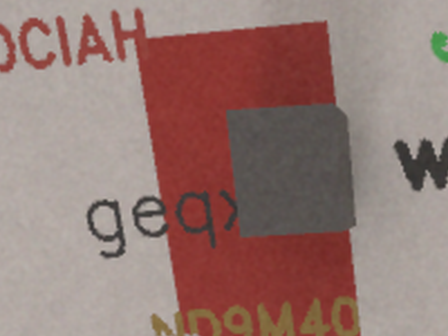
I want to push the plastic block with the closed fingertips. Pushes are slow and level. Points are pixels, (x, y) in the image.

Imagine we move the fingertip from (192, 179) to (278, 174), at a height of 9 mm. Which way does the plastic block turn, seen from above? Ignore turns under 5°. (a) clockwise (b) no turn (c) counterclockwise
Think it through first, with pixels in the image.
In the image, it goes mostly right.
The center of mass is at (297, 173). Projected to the push's height, it's at (302, 174).
The push's line passes through the center of mass.
Pushing right, through the center of mass, slides it with almost no turn.
Answer: b
